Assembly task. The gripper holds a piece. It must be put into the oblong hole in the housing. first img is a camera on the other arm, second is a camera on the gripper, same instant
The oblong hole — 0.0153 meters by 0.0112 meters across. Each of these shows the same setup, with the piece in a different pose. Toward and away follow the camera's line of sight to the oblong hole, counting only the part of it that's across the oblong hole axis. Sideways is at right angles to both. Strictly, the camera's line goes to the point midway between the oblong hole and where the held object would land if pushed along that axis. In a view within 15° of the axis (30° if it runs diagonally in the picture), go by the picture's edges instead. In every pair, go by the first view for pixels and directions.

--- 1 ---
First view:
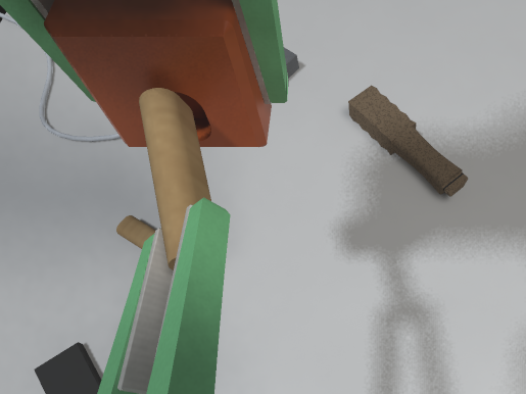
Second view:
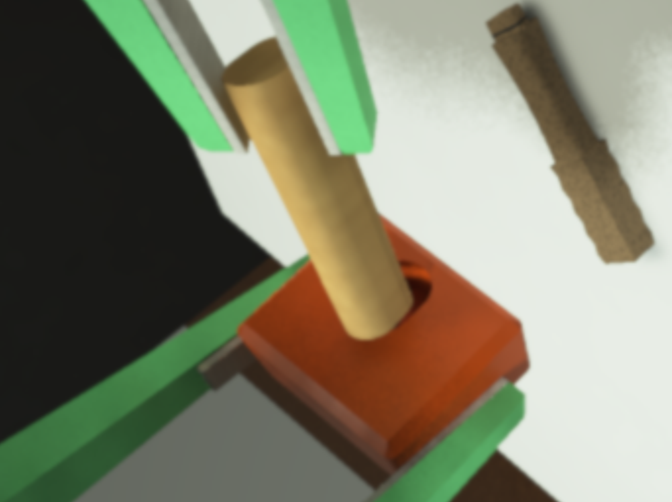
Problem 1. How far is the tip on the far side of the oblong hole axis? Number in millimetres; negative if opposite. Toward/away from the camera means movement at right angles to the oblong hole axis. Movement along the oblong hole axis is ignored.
-2.8

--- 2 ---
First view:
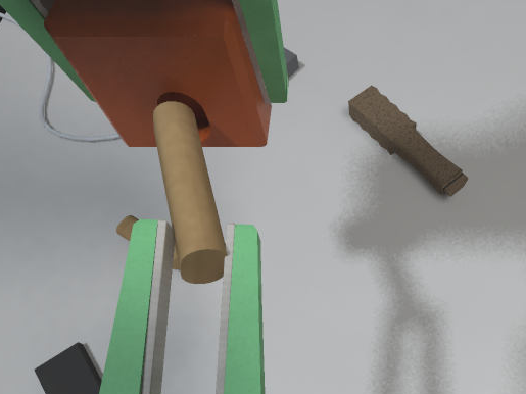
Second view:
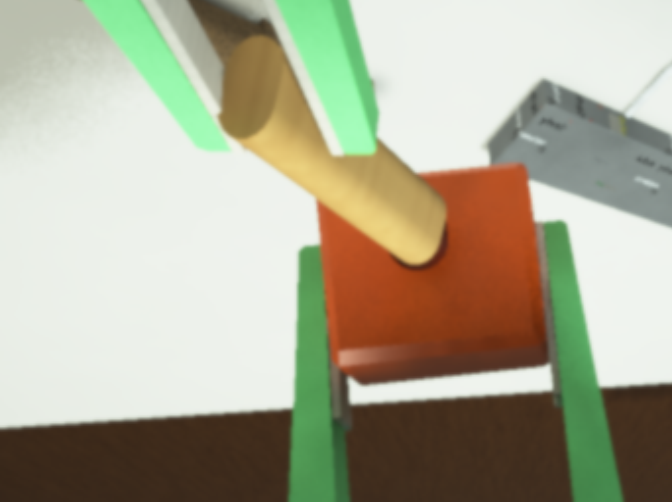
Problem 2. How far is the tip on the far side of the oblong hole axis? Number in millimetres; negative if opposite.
-0.5

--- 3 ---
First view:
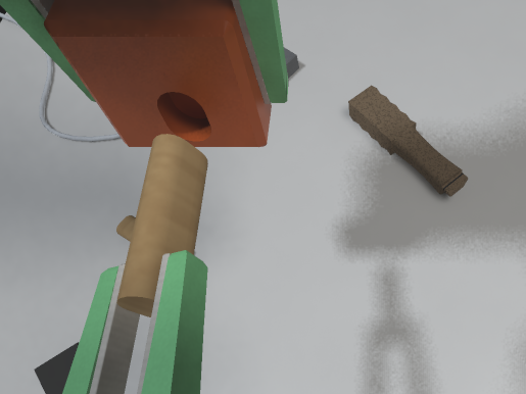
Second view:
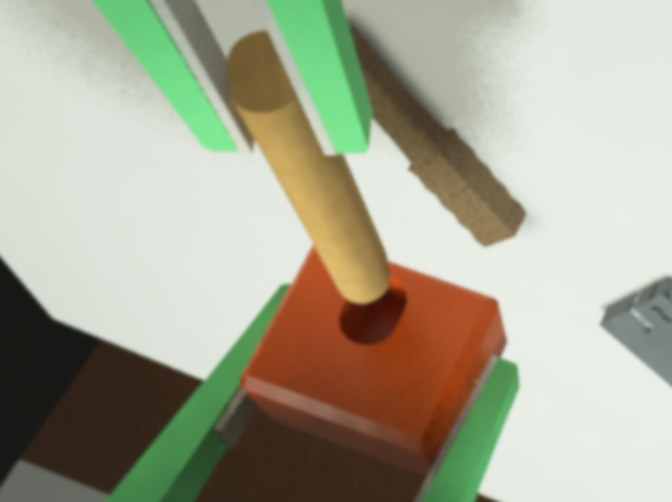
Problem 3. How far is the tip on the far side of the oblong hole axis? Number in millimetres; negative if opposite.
1.7
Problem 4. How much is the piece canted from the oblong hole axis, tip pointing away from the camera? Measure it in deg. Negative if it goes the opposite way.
0
